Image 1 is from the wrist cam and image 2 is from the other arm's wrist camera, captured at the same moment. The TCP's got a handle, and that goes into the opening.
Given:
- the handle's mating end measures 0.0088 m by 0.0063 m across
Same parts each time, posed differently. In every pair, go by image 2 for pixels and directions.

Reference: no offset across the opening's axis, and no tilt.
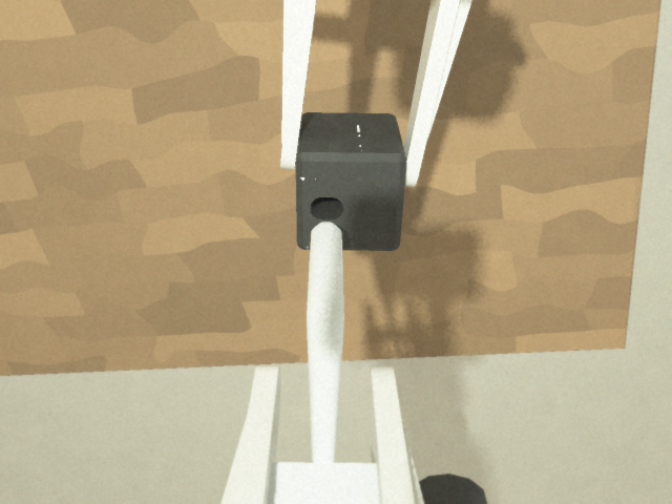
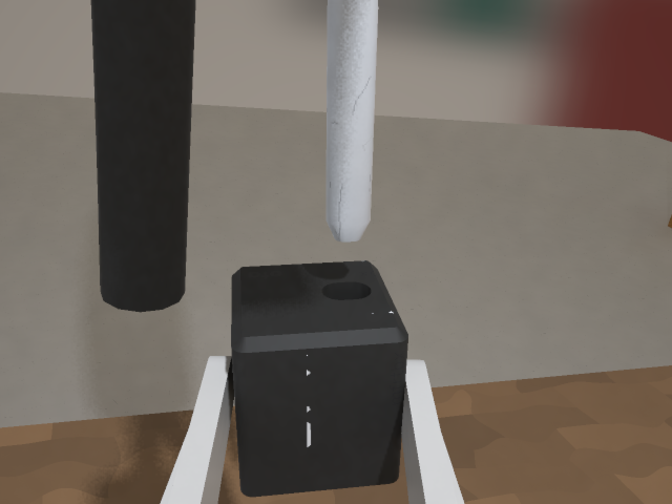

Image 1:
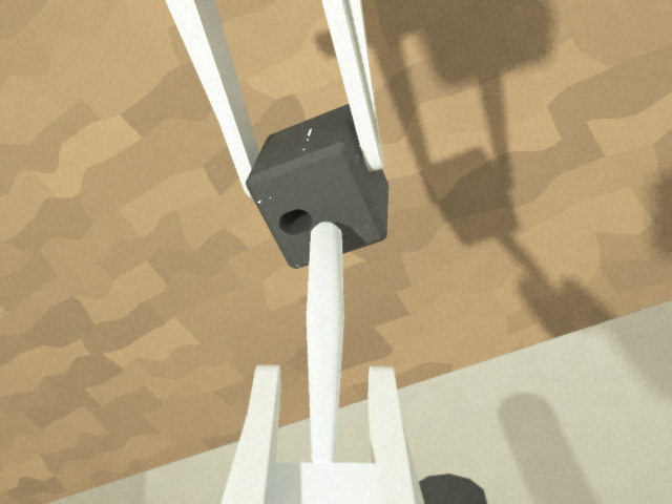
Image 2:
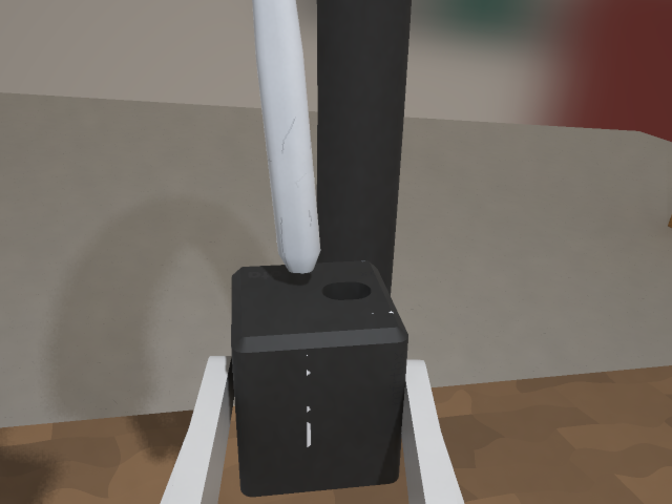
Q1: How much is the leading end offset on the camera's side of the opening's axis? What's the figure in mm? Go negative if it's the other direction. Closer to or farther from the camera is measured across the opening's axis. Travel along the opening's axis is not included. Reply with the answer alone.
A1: -2.0
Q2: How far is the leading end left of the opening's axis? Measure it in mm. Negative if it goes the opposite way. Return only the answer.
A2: 9.4
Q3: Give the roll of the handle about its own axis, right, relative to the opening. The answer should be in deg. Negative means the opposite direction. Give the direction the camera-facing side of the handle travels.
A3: -25
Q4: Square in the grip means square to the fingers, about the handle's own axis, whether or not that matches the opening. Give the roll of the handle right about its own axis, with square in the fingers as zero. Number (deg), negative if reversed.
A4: 0
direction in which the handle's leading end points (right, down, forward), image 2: [0.07, 0.93, 0.37]

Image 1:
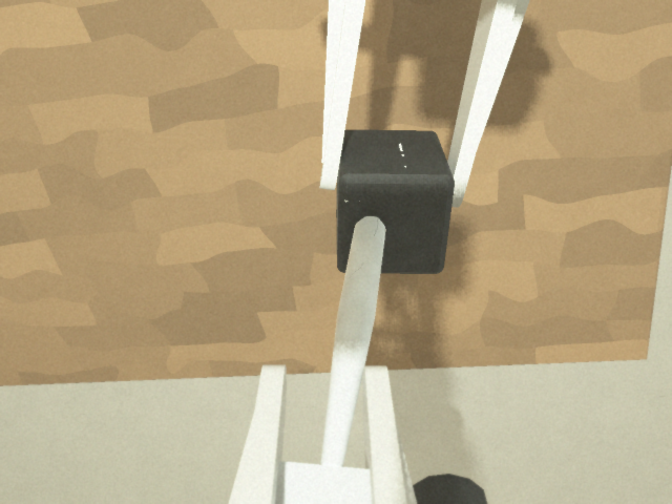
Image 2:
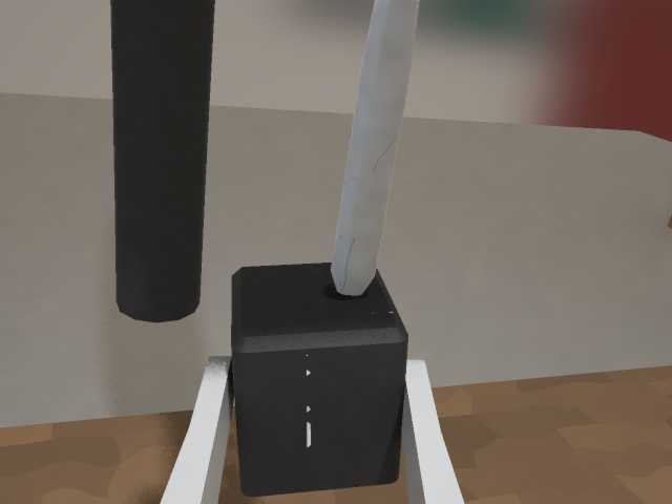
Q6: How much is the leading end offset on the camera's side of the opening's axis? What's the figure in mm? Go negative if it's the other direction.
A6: 4.3
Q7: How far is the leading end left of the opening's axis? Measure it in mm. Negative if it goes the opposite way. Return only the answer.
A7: -0.7
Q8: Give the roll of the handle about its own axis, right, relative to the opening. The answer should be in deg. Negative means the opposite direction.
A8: 2
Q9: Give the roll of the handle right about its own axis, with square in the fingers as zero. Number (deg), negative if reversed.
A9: 3
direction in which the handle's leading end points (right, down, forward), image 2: [-0.14, 0.93, 0.35]
